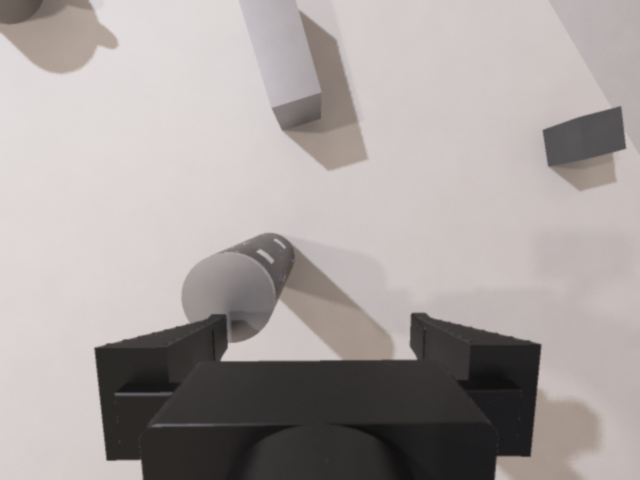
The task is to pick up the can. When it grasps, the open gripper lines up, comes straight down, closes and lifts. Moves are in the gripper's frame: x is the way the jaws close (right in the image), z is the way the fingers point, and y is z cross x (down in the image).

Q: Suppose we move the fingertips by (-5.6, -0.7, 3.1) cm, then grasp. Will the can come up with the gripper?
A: Yes.

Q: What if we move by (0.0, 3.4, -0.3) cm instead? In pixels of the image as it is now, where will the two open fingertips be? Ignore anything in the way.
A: (228, 394) and (409, 392)

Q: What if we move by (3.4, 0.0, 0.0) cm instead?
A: (290, 330) and (472, 329)

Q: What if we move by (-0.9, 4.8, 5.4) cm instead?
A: (242, 359) and (371, 358)

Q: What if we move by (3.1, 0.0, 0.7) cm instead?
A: (286, 325) and (459, 324)
